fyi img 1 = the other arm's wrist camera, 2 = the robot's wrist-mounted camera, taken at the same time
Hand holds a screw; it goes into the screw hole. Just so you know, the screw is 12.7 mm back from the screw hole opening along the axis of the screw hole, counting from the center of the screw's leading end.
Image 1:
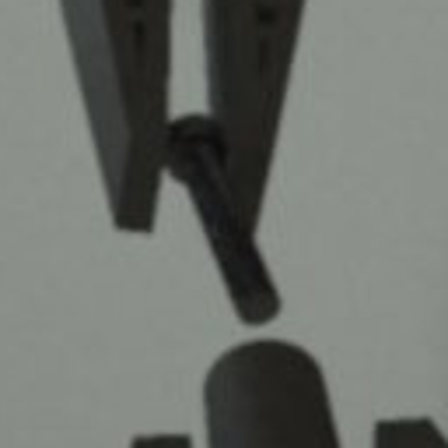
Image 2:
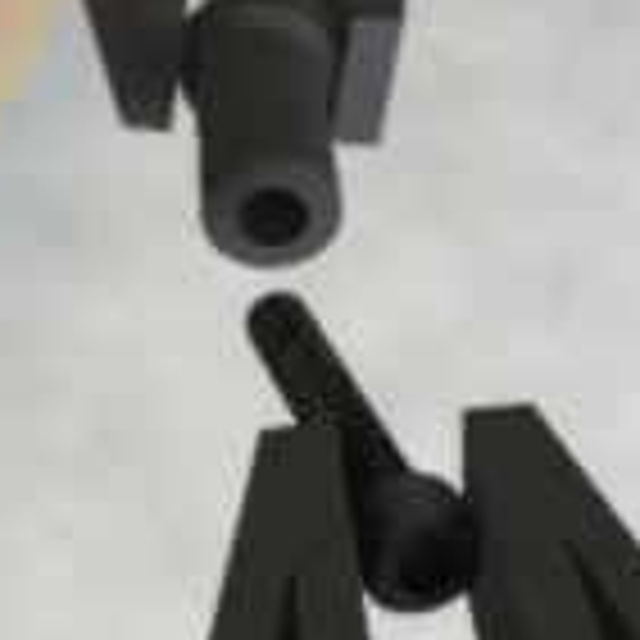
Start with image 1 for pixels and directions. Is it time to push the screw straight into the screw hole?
No. Swing the screw's rear end 9.5° right and 15.0° to the far side, pivoting on its tip. Move the screw 1 mm left and 1 mm to the far side. Then push it straight in.

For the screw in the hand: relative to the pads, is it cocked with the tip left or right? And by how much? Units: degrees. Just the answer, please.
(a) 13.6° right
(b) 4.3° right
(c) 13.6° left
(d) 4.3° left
a
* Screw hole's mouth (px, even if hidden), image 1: (263, 387)
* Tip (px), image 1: (260, 309)
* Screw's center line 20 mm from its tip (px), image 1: (210, 190)
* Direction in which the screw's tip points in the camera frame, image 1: [0.28, 0.48, -0.83]
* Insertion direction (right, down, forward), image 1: [0.09, 0.27, -0.96]
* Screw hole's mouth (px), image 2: (272, 218)
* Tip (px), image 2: (275, 318)
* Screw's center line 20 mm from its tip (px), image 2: (369, 471)
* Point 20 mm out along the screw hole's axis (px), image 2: (291, 399)
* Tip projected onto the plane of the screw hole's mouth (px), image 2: (264, 208)
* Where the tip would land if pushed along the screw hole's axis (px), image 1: (272, 379)

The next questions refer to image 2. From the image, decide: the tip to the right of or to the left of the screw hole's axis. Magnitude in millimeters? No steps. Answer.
1 mm left

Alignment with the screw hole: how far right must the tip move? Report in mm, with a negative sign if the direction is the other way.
+1
